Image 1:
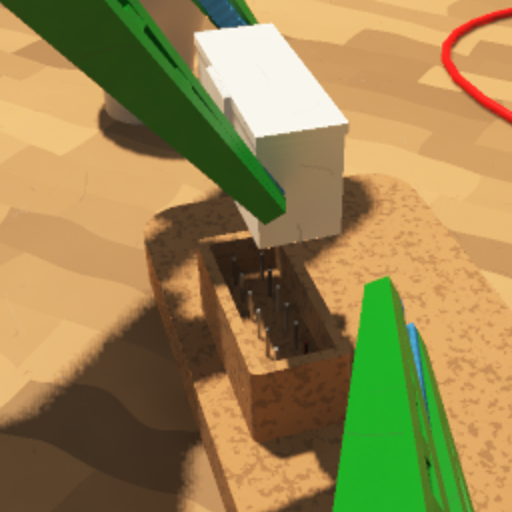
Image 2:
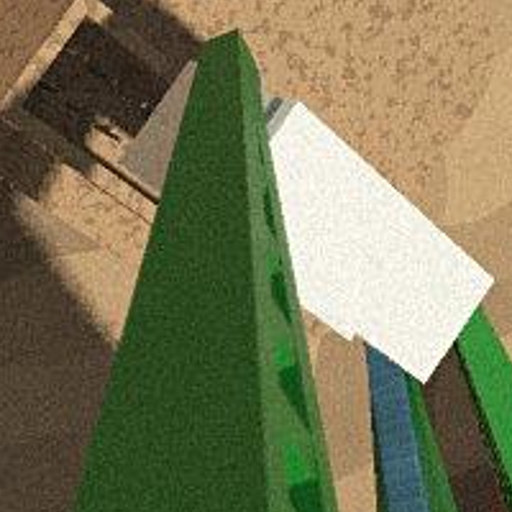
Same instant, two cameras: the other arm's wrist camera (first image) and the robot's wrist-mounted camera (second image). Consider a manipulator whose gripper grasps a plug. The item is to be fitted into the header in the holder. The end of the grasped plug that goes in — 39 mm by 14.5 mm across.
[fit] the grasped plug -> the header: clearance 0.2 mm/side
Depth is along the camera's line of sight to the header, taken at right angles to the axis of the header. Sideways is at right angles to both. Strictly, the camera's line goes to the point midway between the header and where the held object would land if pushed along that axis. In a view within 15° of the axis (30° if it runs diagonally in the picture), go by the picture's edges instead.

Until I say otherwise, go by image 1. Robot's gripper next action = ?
It's lined up and straight, so slide it straight in.
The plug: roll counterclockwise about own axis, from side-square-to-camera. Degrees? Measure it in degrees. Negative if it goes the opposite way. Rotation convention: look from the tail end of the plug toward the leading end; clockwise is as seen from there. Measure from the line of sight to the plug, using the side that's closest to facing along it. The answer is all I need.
16
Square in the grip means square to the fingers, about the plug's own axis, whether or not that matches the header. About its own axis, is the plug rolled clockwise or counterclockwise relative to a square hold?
Counterclockwise
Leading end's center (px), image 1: (266, 183)
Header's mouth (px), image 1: (268, 292)
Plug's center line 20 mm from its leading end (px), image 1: (264, 83)
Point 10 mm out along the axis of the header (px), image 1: (267, 253)
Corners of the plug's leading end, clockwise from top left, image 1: (203, 139), (273, 128), (340, 235), (259, 250)
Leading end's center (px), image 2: (255, 193)
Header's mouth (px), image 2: (151, 136)
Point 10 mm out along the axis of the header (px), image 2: (188, 156)
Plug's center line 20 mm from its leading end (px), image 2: (356, 248)
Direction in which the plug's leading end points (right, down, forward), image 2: [-0.53, -0.30, 0.79]
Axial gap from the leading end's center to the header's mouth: 26 mm
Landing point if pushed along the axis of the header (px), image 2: (151, 136)
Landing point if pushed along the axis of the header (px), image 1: (268, 292)
